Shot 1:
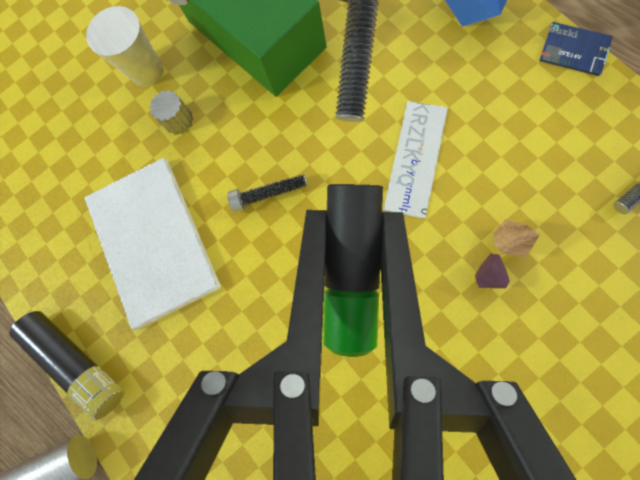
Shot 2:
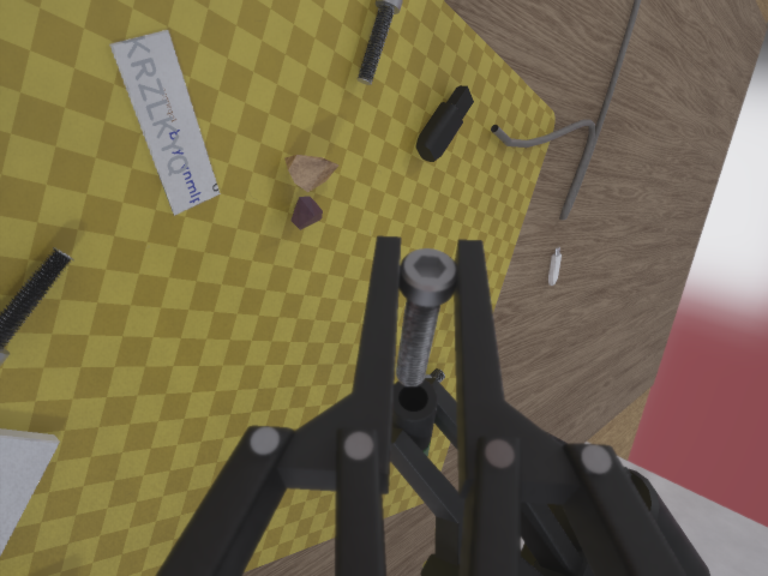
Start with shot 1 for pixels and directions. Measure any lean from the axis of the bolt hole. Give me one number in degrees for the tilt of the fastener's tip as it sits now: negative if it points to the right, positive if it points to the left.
+5.2°

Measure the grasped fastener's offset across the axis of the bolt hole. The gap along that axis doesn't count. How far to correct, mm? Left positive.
-2.0 mm

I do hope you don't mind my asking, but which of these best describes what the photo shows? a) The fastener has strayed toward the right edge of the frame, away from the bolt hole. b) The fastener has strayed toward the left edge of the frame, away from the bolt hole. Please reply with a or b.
b

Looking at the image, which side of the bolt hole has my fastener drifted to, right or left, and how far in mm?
Left, 2.0 mm
